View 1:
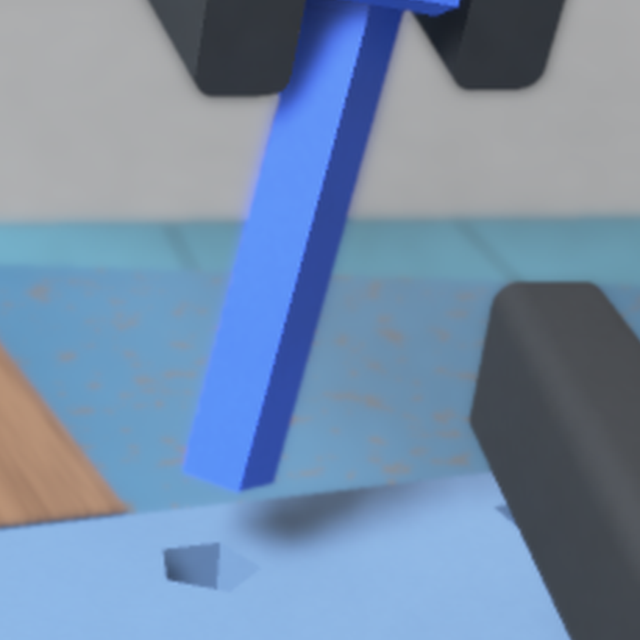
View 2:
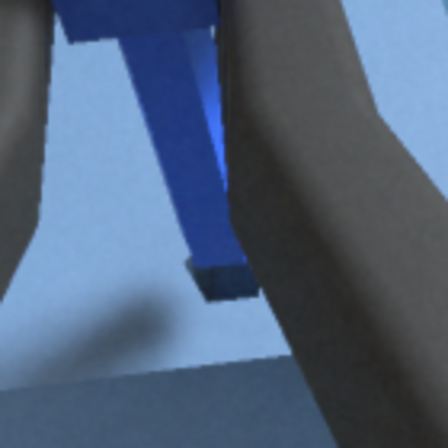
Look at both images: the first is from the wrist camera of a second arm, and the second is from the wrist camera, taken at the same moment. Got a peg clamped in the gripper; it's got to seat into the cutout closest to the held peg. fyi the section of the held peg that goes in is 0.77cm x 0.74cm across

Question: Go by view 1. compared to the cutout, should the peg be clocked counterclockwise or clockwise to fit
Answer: counterclockwise
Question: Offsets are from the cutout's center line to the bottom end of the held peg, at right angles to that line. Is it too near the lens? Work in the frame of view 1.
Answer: No
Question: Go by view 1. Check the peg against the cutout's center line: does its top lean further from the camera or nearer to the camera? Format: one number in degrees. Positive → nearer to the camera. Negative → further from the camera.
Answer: -5.8
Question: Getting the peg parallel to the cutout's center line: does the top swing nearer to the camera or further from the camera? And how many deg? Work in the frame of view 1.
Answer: 5.8 degrees nearer
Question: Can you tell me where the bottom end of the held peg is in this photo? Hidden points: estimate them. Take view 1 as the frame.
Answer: (224, 471)
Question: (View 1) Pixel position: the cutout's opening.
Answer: (208, 566)
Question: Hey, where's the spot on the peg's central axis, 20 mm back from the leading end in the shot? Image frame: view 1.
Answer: (287, 235)
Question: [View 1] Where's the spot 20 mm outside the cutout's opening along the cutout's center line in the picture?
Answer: (226, 340)
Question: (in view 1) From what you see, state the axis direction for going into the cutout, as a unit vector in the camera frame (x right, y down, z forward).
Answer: [-0.01, 0.91, 0.42]
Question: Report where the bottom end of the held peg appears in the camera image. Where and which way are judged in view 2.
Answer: (219, 234)
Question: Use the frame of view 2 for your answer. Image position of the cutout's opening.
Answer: (226, 269)
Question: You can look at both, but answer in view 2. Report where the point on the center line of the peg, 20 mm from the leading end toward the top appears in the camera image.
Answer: (185, 119)
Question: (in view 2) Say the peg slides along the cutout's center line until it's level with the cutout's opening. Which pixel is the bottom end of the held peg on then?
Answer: (216, 278)
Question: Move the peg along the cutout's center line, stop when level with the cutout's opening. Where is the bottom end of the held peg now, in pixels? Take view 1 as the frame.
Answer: (217, 558)
